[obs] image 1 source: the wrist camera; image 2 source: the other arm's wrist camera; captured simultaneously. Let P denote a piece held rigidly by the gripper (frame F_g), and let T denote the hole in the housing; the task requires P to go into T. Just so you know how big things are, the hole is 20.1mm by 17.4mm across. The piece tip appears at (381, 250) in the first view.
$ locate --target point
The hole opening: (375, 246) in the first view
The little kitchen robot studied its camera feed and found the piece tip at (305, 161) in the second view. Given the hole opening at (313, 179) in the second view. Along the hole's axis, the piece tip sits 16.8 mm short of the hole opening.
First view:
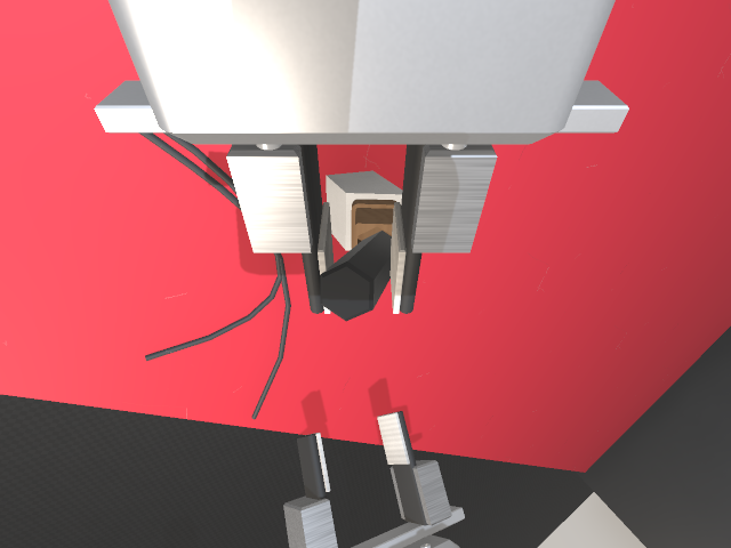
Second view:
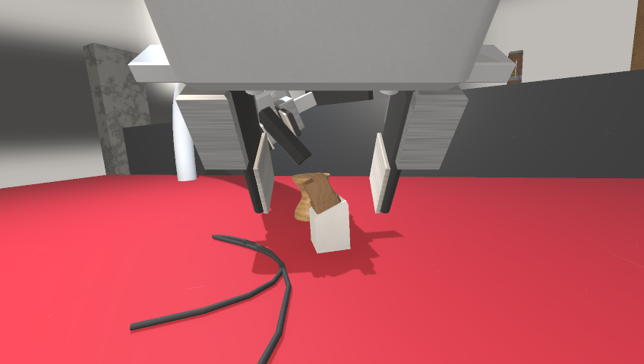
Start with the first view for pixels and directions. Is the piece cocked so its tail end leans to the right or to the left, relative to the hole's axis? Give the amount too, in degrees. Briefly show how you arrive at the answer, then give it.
Tip at (381, 250)
50 mm back along its center line: (352, 285)
If it were straight, that would be at (388, 326)
The difference has a component of 32.3 px to the left
At about 3.31 px/mm, that's 32.3 / 3.31 = 9.8 mm
Its tail end leans asin(9.8 / 50) = 11° that way, so its tip points to the right
Answer: left, 11°
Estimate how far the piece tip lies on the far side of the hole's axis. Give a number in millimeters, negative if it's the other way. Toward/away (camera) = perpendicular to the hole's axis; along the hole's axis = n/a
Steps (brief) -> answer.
The first view: tip at (381, 250), hole at (375, 246)
The second view: tip at (305, 161), hole at (313, 179)
Let g be the gap along the axis, d the offset away from the first view's camera, and s the offset to the right in the first view
s ≈ 2.3 mm
In the first view it looks 2.1 mm out along the axis: 0.46 g + 0.89 d - 0.01 s = 2.1
In the second view it looks 17.8 mm out along the axis: 0.98 g - 0.19 d + 0.04 s = 17.8
Solving: g = 16.8 mm, d = -6.3 mm
Answer: -6.3
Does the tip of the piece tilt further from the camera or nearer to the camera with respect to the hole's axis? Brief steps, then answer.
Tip at (381, 250)
50 mm back along its center line: (352, 285)
If it were straight, that would be at (388, 326)
The difference has a component of 38.2 px nearer to the camera
At about 2.68 px/mm, that's 38.2 / 2.68 = 14.3 mm
Its tail end leans asin(14.3 / 50) = 17° that way, so its tip points further from the camera
Answer: further
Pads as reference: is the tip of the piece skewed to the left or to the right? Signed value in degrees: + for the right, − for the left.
13
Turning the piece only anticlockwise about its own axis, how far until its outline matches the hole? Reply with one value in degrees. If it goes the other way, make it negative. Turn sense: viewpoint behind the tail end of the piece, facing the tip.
-2
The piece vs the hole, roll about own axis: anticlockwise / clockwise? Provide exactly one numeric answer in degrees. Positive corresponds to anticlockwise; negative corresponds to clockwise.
2
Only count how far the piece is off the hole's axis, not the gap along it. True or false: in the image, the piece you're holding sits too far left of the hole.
False
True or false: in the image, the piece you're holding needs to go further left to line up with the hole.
True
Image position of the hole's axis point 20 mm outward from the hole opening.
(377, 267)
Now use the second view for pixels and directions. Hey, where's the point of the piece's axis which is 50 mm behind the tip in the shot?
(268, 119)
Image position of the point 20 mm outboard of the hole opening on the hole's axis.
(303, 159)
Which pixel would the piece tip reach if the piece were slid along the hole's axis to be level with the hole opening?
(313, 177)
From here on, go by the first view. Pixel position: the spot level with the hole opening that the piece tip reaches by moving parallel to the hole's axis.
(379, 233)
